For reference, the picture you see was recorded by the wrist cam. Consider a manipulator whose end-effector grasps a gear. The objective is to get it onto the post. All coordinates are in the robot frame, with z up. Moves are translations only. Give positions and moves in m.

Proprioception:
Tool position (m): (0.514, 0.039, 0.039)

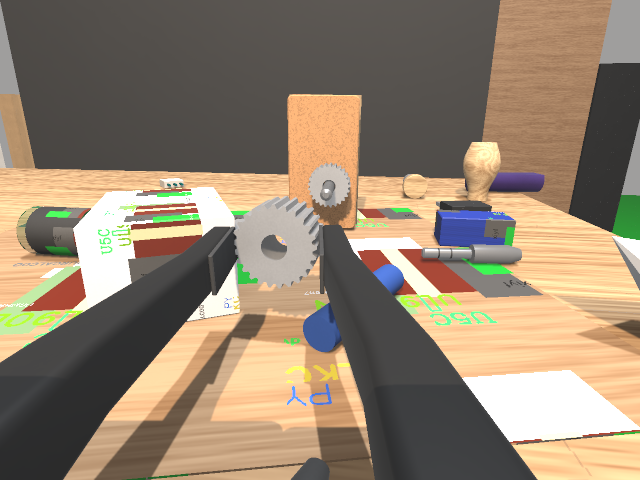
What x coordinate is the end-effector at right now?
0.514
